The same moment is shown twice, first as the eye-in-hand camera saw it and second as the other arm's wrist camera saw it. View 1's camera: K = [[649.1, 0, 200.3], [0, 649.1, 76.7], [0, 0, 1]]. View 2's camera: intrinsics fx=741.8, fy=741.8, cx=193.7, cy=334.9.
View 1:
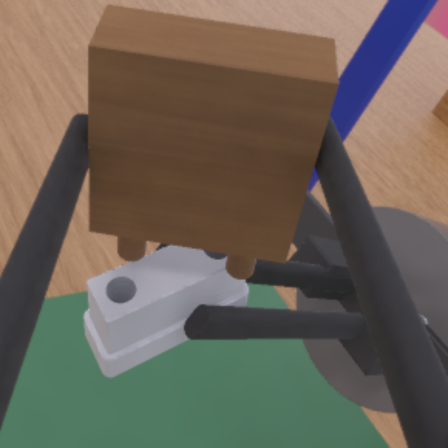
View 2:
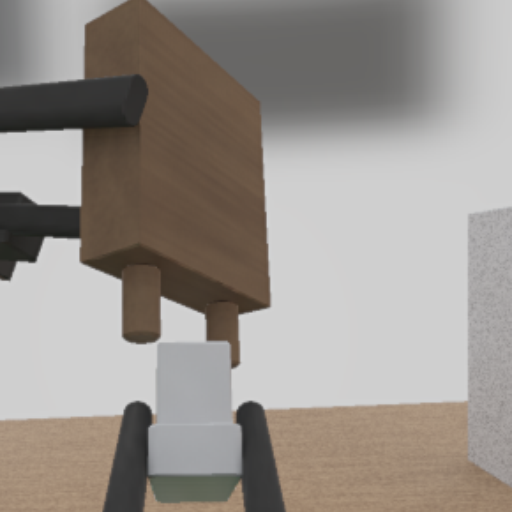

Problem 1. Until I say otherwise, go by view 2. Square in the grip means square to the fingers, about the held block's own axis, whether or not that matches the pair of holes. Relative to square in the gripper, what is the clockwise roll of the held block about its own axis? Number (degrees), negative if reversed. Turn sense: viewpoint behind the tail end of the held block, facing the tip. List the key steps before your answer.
Across its tip, its midline runs from (171, 357) to (199, 351)
Square in the fingers, that would run from (170, 356) to (201, 351)
So it's rolled about 6° clockwise
=> 6
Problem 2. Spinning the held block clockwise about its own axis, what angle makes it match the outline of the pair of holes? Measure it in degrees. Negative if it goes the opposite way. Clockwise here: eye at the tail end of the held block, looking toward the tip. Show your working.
Across its tip, its midline runs from (171, 357) to (199, 351)
Matched to the pair of holes, that would run from (167, 354) to (203, 353)
So it's rolled about 37° clockwise
=> -37
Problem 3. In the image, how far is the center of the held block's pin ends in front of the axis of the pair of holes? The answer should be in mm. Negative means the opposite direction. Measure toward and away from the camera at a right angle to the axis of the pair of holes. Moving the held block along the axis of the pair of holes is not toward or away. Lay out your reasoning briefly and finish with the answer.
View 2: tip at (185, 354), pair of holes at (192, 372)
View 1: tip at (185, 259), pair of holes at (170, 267)
Let g be the gap along the axis, d the offset away from view 2's camera, and s the offset to the right in view 2
s ≈ -1.3 mm
In view 2 it looks 3.7 mm out along the axis: 0.96 g - 0.27 d = 3.7
In view 1 it looks 3.7 mm across the axis (right is positive): -0.86 d - 0.5 s = 3.7
Solving: g = 2.9 mm, d = -3.5 mm
=> 3.5
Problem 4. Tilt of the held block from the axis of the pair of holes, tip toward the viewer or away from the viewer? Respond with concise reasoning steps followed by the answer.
Tip at (185, 354)
50 mm back along its center line: (181, 140)
If it were straight, that would be at (183, 145)
The difference has a component of 4.5 px toward the viewer
At about 2.46 px/mm, that's 4.5 / 2.46 = 1.8 mm
Its tail end leans asin(1.8 / 50) = 2° that way, so its tip points away from the viewer
=> away
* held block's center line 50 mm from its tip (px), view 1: (205, 117)
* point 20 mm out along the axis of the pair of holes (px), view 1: (173, 218)
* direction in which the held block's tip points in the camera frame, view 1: [-0.10, 0.79, 0.61]
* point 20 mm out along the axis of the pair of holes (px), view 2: (190, 284)
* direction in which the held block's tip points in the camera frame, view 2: [0.02, 0.96, -0.28]
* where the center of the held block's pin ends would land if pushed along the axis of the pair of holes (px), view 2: (185, 367)
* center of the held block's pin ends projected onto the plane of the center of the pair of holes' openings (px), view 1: (184, 266)
